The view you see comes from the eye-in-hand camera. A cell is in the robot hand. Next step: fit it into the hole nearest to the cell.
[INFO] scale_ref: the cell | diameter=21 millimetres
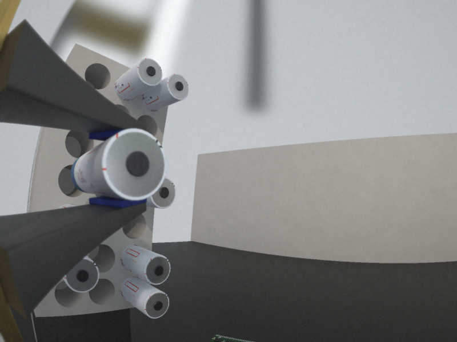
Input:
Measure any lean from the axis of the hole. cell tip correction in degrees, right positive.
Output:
-5.6
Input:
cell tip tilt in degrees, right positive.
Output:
5.6
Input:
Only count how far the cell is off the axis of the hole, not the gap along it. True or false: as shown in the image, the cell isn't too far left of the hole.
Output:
True
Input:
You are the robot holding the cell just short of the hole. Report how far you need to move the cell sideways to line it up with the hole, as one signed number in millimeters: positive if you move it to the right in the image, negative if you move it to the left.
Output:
-2.0 mm
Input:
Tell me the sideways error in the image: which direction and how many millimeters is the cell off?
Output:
Right, 2.0 mm
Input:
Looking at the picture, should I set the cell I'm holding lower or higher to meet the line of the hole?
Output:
lower
